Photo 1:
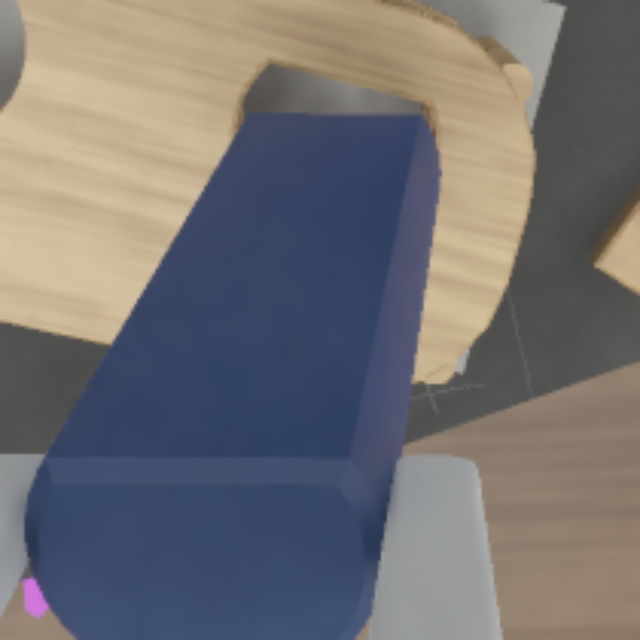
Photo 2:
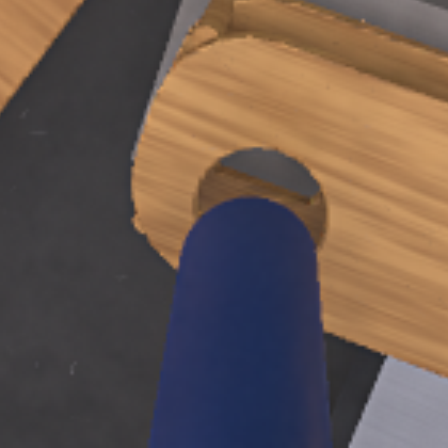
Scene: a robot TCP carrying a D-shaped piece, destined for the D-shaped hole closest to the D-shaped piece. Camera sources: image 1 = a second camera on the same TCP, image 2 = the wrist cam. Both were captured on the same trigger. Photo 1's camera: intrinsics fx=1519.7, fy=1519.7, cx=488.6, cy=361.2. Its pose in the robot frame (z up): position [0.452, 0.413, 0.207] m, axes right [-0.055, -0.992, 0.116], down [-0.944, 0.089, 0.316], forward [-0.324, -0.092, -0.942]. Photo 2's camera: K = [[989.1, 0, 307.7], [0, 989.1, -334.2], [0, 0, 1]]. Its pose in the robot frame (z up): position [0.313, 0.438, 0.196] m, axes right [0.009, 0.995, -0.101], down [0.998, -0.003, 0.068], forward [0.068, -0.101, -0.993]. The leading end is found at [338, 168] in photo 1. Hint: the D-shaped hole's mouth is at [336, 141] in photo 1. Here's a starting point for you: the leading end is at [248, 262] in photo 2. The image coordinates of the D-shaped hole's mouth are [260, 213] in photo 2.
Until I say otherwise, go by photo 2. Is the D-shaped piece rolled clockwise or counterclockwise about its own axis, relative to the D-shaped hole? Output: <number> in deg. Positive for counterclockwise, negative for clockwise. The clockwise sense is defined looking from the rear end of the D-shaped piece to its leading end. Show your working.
Across its leading end, its midline runs from [187, 261] to [309, 264]
Matched to the D-shaped hole, that would run from [190, 244] to [306, 281]
So it's rolled about 16° counterclockwise
Answer: 16

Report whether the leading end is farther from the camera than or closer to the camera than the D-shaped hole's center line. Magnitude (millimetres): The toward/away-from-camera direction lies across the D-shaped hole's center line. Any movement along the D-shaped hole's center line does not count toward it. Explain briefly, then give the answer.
Leading end at [248, 262], D-shaped hole at [260, 213]
Gap along the axis ≈ 13.6 mm
Pushed straight in, it lands at [261, 211]
Its miss has a component of 2.3 px closer to the camera
Scale that way ≈ 5.41 px/mm
Offset = 2.3 / 5.41 = 0.4 mm
Answer: 0.4 mm closer

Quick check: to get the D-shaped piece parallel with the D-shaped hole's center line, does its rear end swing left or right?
Left

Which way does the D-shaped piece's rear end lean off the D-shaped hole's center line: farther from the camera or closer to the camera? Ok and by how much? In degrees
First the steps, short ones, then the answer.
If it were straight, the D-shaped piece would be seen about 36° from end-on
It's seen about 29° from end-on
Its rear end leans 36 - 29 = 7° closer to the camera, so its leading end points farther from the camera
Answer: 7° closer
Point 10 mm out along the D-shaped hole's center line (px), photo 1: [338, 158]
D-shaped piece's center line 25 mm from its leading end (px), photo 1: [310, 249]
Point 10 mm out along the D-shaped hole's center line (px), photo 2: [251, 250]
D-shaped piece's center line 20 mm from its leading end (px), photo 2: [245, 343]
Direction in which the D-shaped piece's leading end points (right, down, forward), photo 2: [-0.04, 0.03, 1.00]
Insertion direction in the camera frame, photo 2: [0.10, -0.07, 0.99]
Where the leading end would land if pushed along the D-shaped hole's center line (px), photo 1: [335, 145]
